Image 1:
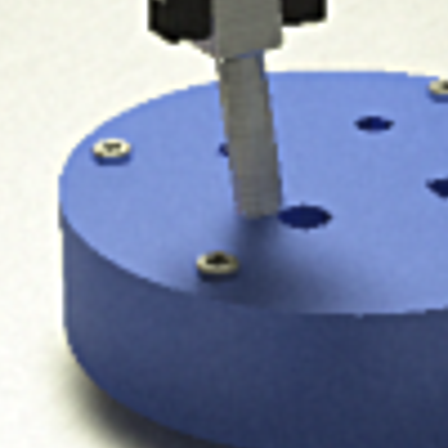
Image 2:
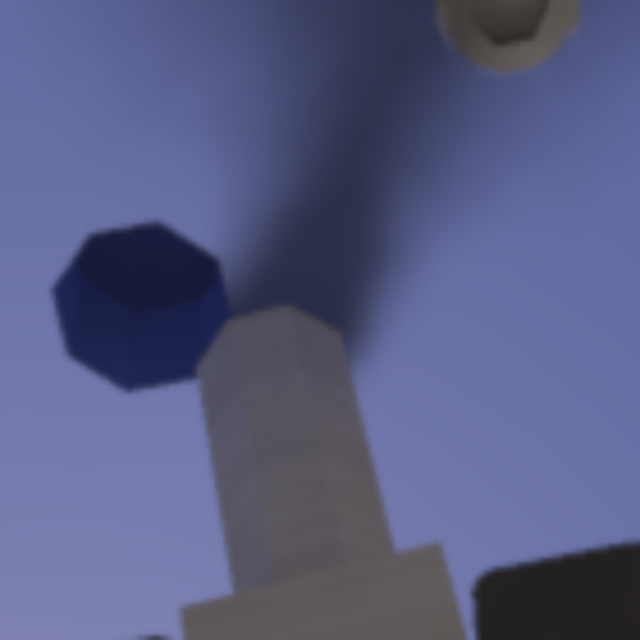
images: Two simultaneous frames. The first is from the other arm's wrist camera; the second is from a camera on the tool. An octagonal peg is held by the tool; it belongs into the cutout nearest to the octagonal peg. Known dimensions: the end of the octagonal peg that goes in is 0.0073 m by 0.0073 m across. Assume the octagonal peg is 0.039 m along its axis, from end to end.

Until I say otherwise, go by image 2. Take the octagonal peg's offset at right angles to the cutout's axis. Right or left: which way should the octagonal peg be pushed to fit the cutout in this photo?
It should be pushed to the left.
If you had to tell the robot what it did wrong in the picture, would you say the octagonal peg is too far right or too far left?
I'd say it's too far right.
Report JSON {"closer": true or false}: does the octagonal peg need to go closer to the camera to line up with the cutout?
{"closer": true}
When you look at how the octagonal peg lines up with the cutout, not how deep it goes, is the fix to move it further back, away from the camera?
No
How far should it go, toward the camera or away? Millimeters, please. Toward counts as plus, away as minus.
+2.8 mm
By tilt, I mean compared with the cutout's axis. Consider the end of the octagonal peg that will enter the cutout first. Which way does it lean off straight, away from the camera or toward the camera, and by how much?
Toward the camera, 7°
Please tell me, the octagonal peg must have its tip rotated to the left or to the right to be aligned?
To the right.
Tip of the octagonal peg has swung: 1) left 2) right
1
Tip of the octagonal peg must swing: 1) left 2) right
2
